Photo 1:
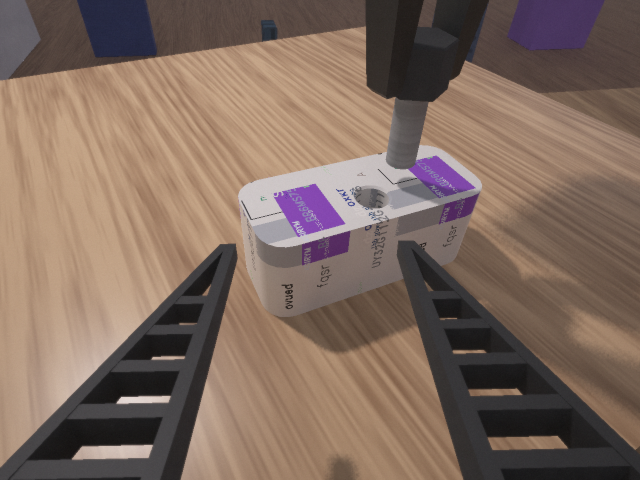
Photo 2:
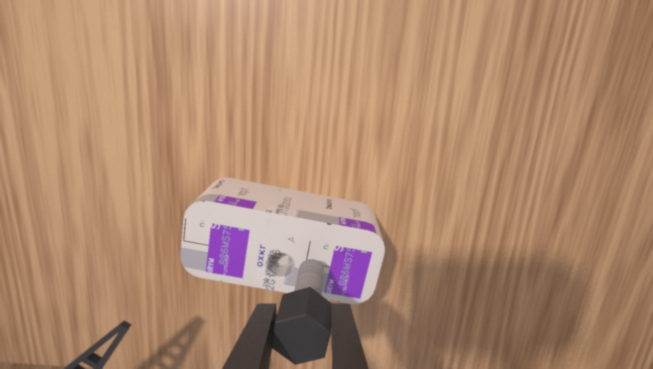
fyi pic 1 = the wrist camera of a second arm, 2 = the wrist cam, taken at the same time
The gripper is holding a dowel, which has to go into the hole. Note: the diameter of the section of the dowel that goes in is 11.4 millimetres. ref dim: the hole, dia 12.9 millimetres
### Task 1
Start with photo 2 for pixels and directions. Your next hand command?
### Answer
Shift the dowel 14.6 mm left and 5.6 mm away from the camera. Then push it straight in.
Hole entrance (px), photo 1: (372, 196)
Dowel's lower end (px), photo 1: (400, 160)
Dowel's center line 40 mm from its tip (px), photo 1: (420, 54)
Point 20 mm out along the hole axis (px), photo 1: (380, 150)
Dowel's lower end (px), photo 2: (311, 270)
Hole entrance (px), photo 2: (280, 265)
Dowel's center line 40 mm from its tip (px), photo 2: (302, 330)
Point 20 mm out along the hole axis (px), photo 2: (274, 289)
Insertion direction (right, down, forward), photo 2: [0.01, -0.30, 0.95]
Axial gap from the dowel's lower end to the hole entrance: 9.1 mm
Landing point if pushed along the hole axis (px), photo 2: (312, 260)
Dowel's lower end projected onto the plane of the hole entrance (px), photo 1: (396, 180)
